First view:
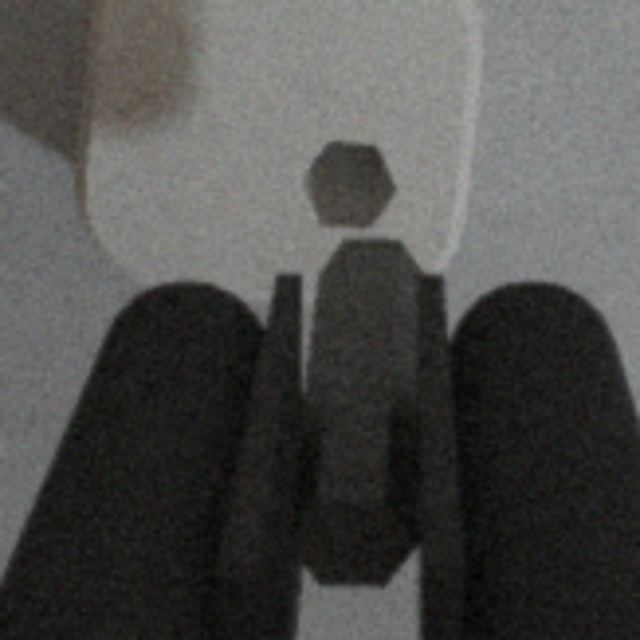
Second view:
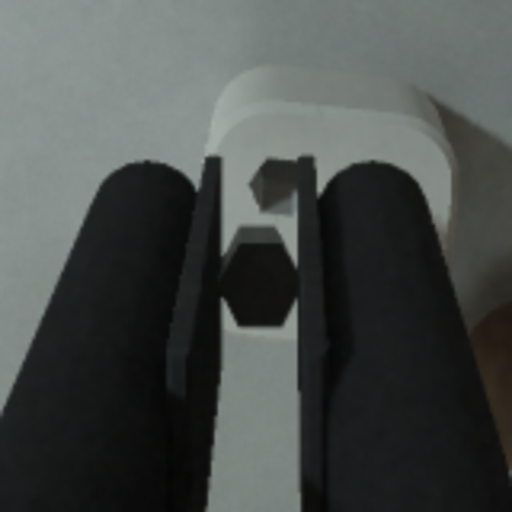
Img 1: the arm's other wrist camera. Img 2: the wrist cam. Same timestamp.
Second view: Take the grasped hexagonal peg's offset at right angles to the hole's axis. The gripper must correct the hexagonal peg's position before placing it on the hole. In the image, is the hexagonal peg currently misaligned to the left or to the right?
To the left

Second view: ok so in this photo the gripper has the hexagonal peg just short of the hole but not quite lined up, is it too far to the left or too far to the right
too far to the left

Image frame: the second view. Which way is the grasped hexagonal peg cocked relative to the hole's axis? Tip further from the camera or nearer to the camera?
further

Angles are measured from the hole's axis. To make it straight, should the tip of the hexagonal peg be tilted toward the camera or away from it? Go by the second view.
The tip should be tilted 21° toward the camera.

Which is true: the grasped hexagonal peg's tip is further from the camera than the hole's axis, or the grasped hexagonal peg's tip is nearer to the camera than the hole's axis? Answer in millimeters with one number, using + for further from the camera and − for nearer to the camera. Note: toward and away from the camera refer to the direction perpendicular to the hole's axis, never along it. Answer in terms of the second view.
-0.1

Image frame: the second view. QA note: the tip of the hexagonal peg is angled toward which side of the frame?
Left

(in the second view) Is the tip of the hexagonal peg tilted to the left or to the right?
The tip is tilted to the left.
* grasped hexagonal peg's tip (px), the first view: (372, 276)
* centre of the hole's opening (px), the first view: (348, 185)
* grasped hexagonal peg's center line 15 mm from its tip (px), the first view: (361, 423)
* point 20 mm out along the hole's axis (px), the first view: (340, 265)
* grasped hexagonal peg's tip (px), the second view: (257, 259)
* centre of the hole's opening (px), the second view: (280, 187)
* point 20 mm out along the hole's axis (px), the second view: (279, 254)
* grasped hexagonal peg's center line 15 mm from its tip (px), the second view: (259, 273)
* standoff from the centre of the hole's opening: 21.8 mm
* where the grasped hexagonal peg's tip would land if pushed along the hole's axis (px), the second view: (261, 186)
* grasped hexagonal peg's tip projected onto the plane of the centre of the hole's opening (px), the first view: (376, 187)

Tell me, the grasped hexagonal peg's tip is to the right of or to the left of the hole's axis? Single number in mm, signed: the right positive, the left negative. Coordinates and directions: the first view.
+2.8

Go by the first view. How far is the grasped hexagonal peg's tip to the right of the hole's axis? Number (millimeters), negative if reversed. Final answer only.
+2.8
